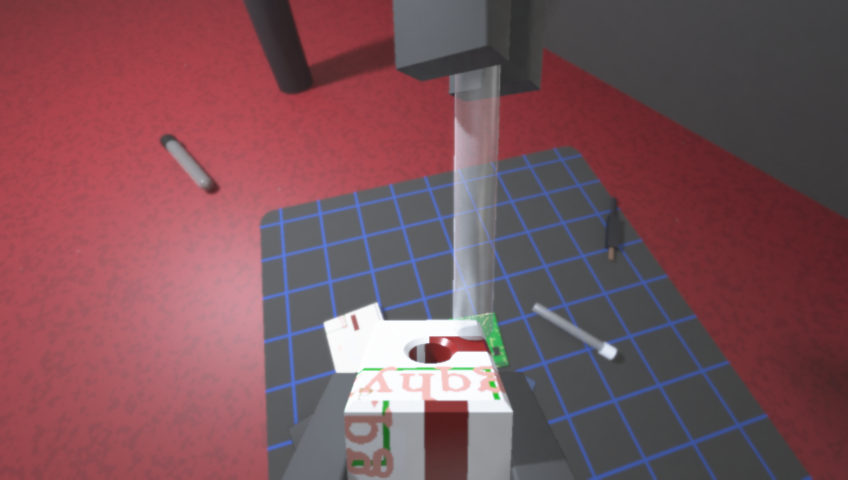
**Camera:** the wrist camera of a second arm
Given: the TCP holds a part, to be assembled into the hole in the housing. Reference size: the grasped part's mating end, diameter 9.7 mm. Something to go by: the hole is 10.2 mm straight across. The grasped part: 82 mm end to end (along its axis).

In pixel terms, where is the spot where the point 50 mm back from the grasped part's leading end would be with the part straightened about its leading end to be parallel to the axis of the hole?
(476, 124)
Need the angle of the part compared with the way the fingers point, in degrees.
2 degrees
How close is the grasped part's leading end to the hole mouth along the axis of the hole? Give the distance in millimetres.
0.5 mm
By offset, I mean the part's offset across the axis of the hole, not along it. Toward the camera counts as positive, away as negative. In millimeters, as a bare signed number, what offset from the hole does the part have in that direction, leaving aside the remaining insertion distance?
-8.3
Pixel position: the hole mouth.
(430, 349)
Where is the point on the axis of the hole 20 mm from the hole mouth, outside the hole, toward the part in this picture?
(429, 264)
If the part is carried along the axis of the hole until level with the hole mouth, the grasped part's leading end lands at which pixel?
(472, 333)
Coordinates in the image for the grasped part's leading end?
(472, 331)
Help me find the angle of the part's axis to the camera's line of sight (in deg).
64 degrees
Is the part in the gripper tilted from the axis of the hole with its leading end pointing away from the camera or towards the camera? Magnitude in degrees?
0 degrees
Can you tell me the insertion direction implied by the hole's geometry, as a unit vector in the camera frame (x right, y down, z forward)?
[0.01, 0.98, 0.18]
